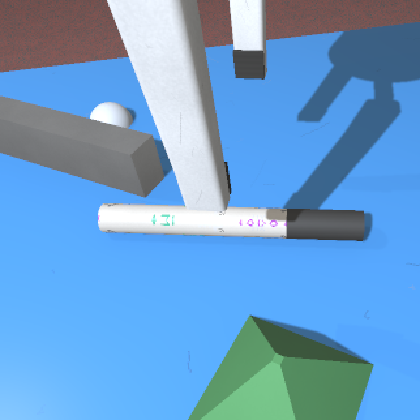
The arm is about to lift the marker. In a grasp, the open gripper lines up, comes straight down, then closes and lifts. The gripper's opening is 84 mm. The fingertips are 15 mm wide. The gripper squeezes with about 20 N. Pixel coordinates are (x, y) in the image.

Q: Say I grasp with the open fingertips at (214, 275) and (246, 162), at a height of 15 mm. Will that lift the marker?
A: No
